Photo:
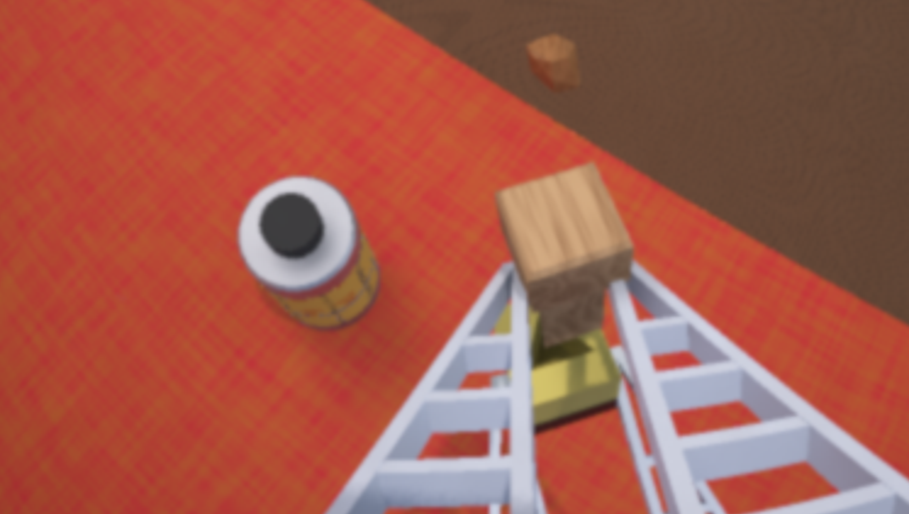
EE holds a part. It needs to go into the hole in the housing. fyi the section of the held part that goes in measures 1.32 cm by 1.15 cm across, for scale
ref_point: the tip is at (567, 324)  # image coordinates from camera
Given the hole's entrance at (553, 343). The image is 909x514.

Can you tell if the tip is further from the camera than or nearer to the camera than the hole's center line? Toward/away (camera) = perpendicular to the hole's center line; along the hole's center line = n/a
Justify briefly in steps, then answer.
Tip at (567, 324), hole at (553, 343)
Gap along the axis ≈ 5.7 mm
Pushed straight in, it lands at (568, 334)
Its miss has a component of 8.8 px further from the camera
Scale that way ≈ 4.08 px/mm
Offset = 8.8 / 4.08 = 2.2 mm
So: Further
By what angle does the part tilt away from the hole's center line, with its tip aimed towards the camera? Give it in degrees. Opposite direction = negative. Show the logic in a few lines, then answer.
If it were straight, the part would be seen about 24° from end-on
It's seen about 22° from end-on
Its tail end leans 24 - 22 = 2° nearer to the camera, so its tip points further from the camera
So: -2
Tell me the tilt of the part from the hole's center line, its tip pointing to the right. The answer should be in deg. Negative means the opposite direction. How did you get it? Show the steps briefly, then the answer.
Tip at (567, 324)
30 mm back along its center line: (564, 262)
If it were straight, that would be at (566, 258)
The difference has a component of 1.9 px to the left
At about 5.54 px/mm, that's 1.9 / 5.54 = 0.3 mm
Its tail end leans asin(0.3 / 30) = 1° that way, so its tip points to the right
So: 1
